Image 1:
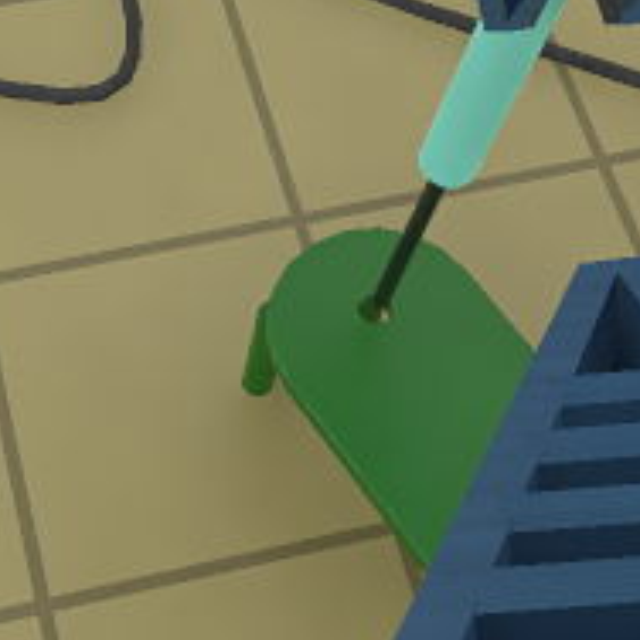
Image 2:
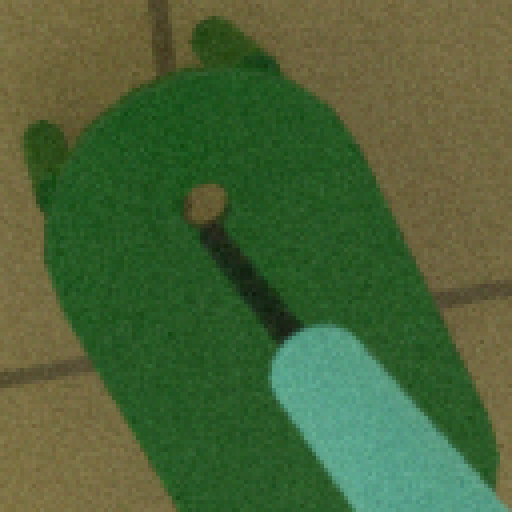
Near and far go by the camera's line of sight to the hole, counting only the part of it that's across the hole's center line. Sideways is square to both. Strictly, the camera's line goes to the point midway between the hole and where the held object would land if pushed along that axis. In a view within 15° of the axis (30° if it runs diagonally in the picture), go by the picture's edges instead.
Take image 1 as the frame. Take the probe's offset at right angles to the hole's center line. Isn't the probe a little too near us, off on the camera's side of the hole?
Yes

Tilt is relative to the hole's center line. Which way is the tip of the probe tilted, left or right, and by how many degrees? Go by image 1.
Left, 2 degrees
